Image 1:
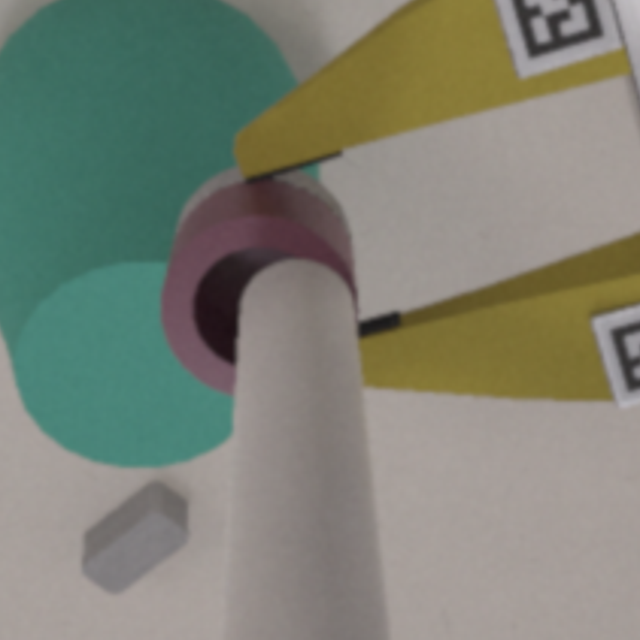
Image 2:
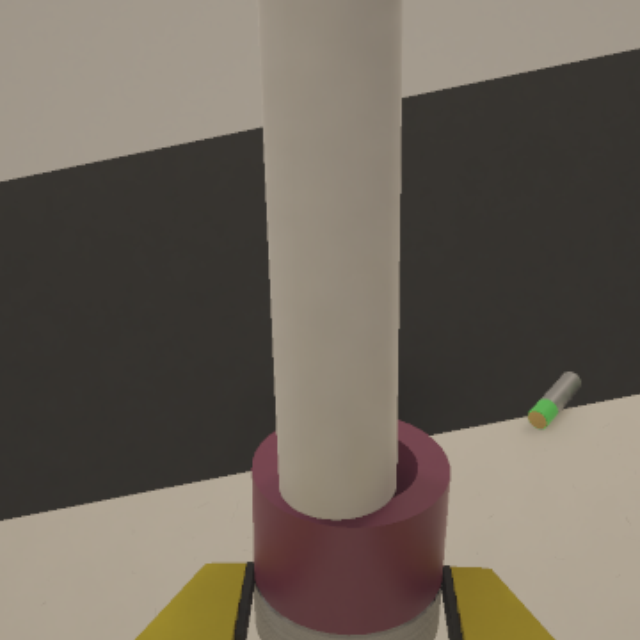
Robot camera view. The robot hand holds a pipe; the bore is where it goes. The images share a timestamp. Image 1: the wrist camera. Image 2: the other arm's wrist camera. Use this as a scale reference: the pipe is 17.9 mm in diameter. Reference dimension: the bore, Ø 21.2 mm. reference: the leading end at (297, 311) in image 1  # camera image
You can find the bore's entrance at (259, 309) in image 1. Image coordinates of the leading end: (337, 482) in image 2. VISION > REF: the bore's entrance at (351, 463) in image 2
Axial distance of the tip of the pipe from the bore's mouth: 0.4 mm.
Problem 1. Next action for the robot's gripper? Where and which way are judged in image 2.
Move the pipe 2 mm to the right and 6 mm away from the viewer. Then push it straight in.

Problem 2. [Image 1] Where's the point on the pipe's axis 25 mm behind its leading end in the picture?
(299, 382)

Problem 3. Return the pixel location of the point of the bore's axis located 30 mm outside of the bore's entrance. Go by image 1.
(254, 389)

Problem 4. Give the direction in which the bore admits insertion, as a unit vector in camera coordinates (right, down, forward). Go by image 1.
[0.00, -0.31, 0.95]

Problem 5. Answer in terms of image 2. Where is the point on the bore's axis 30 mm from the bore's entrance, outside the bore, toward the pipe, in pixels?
(356, 290)

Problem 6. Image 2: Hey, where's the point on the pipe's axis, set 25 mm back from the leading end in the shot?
(335, 334)

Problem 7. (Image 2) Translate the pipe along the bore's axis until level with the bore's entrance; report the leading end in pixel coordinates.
(337, 484)

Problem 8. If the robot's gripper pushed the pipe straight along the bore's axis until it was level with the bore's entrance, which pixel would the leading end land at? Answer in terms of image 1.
(297, 310)
